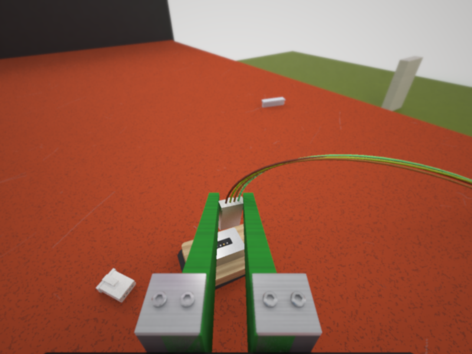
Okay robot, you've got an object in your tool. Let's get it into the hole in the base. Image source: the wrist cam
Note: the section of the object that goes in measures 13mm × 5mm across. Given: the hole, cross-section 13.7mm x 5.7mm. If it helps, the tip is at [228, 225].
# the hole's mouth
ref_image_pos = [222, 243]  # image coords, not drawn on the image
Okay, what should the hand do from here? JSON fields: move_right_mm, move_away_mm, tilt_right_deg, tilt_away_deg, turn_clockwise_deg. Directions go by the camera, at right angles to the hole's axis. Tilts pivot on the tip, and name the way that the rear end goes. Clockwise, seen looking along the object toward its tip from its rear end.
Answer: {"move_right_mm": -3.4, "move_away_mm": 3.3, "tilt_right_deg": -4, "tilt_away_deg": 0, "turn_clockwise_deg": -2}

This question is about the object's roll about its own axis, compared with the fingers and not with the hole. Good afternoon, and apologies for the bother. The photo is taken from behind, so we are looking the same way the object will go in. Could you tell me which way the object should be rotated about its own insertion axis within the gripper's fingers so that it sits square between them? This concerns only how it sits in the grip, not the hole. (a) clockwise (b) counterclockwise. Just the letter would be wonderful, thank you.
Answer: a

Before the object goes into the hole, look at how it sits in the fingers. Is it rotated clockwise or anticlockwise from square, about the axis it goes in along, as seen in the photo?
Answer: It's rotated anticlockwise from square.

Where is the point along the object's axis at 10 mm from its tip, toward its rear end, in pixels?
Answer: [230, 213]

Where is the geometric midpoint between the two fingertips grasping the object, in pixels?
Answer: [231, 197]

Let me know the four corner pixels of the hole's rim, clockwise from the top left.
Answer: [211, 243], [229, 237], [233, 243], [214, 250]

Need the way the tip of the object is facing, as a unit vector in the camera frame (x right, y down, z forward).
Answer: [-0.12, 0.80, 0.59]

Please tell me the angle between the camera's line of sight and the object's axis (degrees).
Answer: 40.9

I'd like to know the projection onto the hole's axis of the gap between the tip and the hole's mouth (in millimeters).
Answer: 22.7

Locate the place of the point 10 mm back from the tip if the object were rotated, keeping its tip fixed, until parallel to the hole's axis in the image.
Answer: [229, 213]

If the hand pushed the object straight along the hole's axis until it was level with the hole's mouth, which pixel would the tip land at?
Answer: [227, 247]
